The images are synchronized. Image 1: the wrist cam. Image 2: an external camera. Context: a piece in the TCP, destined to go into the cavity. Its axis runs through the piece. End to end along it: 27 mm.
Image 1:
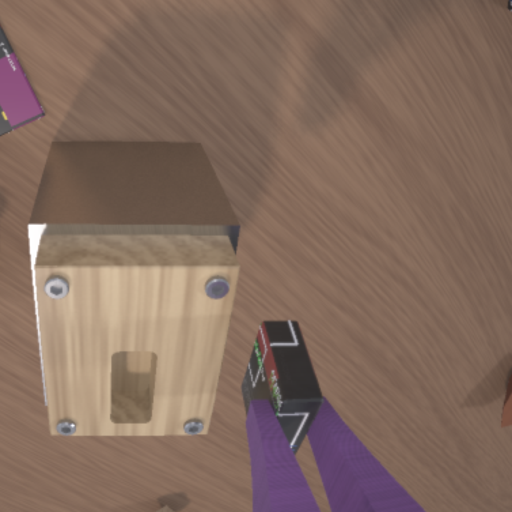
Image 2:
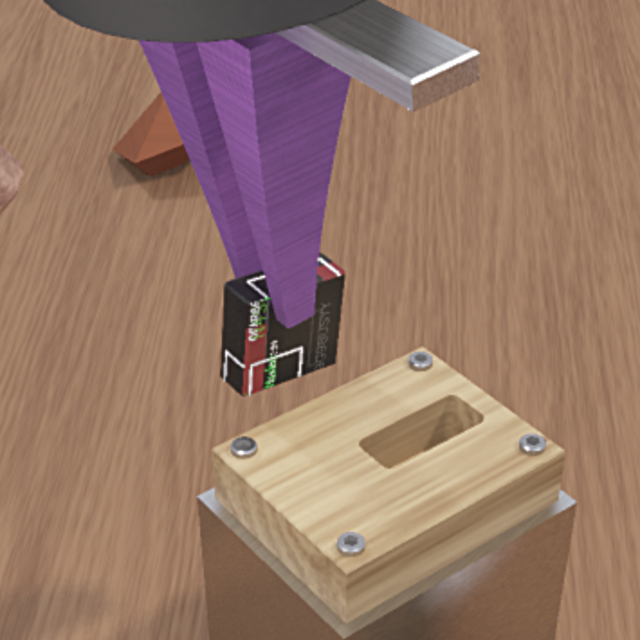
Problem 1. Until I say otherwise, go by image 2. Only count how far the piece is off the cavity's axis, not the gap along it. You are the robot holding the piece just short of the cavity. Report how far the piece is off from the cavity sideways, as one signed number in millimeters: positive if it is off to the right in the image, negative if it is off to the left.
-34.7 mm
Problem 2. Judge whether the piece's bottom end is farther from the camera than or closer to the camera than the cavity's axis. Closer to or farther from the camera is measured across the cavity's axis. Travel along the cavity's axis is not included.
farther
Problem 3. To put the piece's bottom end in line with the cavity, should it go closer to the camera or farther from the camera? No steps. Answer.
closer
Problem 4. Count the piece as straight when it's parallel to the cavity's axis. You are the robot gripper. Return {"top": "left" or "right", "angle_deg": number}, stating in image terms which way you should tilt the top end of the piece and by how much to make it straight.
{"top": "left", "angle_deg": 5}
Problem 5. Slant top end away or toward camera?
toward
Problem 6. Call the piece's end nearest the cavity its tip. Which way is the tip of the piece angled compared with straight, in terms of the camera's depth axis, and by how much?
Toward the camera, 3°
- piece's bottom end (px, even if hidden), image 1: (268, 355)
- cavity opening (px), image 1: (132, 390)
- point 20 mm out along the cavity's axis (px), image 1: (135, 443)
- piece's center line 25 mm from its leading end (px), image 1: (286, 429)
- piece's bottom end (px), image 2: (278, 370)
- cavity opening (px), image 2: (422, 430)
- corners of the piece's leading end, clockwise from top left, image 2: (220, 376), (311, 344), (335, 364), (243, 397)
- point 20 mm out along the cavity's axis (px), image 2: (426, 363)
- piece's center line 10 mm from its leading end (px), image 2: (281, 336)
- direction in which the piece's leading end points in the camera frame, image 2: [-0.08, 0.77, 0.64]
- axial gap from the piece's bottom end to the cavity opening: 1.5 mm
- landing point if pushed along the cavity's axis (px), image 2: (278, 375)
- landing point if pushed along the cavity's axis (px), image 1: (266, 352)
